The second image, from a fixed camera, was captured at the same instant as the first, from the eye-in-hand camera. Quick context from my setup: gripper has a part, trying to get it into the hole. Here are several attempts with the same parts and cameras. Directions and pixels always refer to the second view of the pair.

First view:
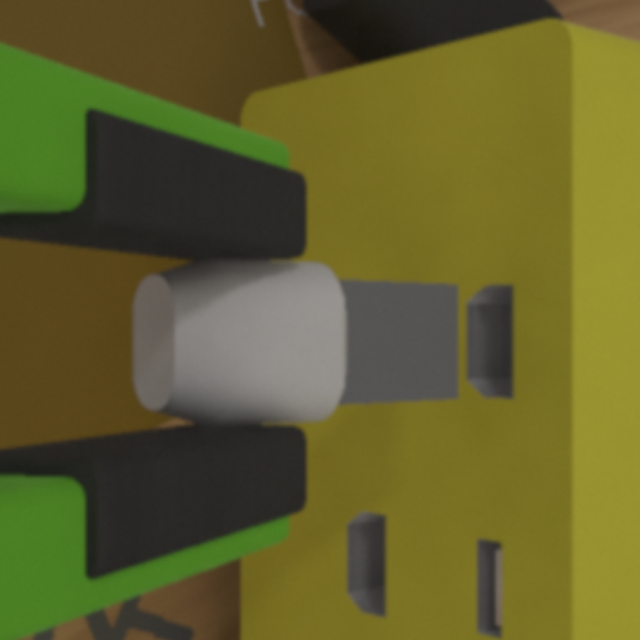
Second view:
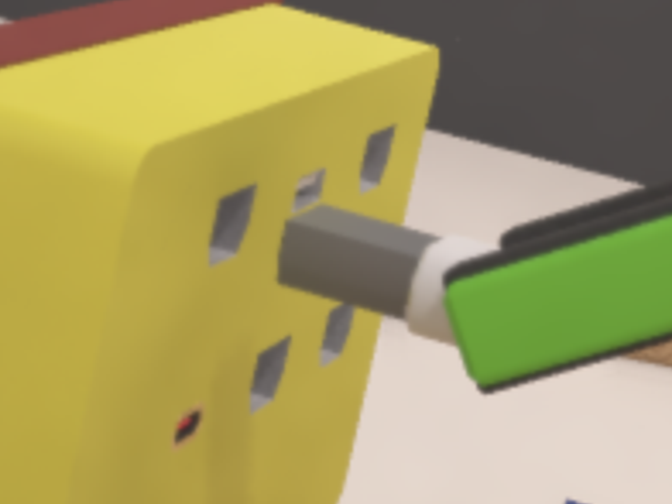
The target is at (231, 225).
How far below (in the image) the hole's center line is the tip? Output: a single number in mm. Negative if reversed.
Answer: 0.0

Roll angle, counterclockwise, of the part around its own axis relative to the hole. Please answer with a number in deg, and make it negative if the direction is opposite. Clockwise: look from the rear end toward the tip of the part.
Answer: 0

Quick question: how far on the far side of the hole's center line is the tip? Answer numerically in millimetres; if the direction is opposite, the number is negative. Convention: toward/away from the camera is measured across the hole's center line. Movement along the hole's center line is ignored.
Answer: 0.0

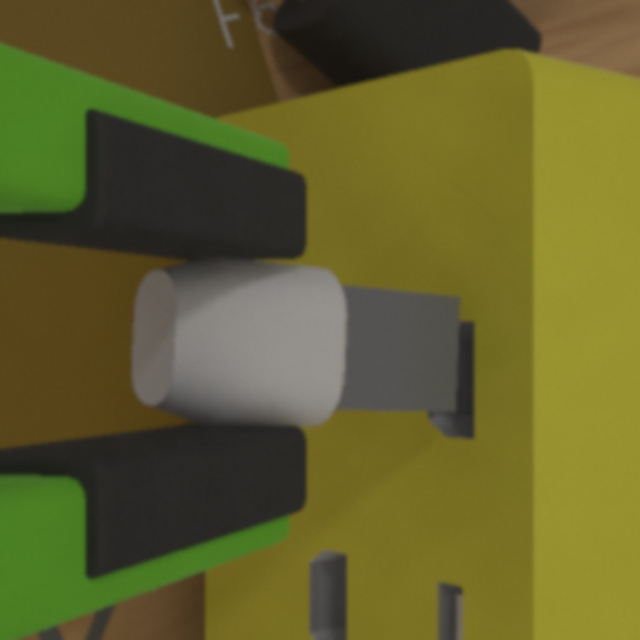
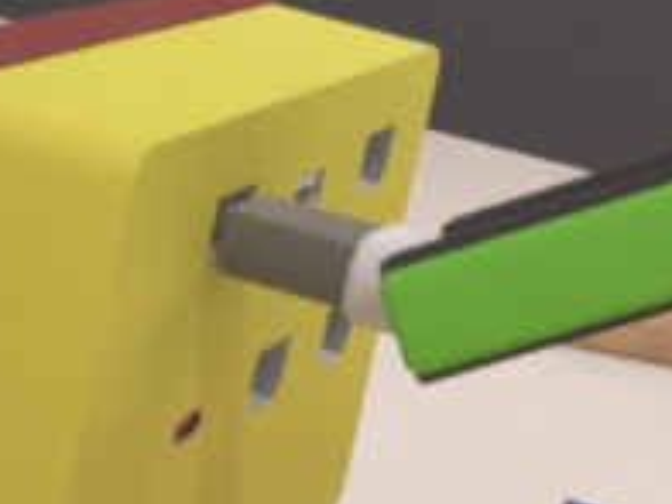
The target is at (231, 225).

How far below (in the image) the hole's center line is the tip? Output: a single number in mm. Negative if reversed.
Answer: 0.7

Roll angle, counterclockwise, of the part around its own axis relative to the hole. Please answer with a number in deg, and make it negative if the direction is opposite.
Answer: 0

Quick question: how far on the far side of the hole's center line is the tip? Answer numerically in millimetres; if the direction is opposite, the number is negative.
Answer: -3.1

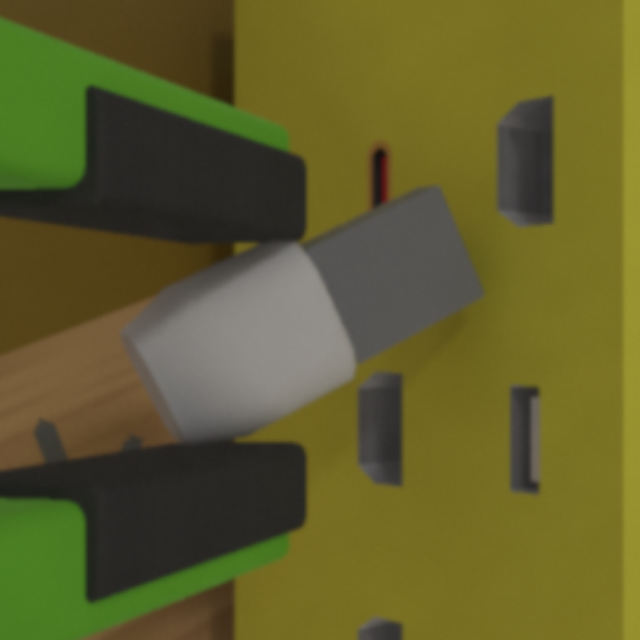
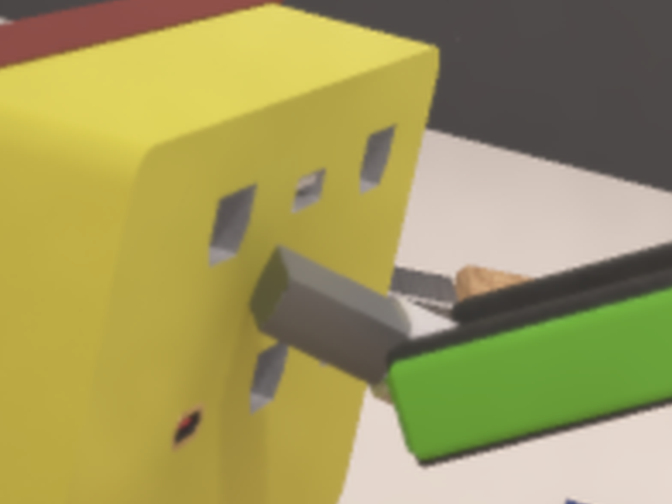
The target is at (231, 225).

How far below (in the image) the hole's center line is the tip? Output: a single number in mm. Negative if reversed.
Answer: 6.4

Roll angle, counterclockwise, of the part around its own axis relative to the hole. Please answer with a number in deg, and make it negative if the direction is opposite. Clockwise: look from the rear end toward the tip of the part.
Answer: -1

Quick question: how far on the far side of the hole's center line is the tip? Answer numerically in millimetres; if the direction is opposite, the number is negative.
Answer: 10.4
